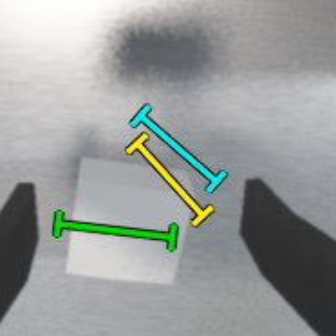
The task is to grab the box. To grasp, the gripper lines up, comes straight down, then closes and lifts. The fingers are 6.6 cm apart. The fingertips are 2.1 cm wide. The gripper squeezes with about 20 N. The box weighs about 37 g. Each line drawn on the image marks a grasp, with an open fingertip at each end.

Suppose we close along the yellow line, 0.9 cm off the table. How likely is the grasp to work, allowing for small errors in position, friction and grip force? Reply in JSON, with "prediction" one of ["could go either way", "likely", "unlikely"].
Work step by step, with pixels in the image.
Open fingertips: [137, 143] and [202, 215]
Way in: clear.
The fingers overlap it by 2.6 cm from their tips.
They meet a corner or a slope.
That's too steep for friction to hold.
Answer: {"prediction": "unlikely"}
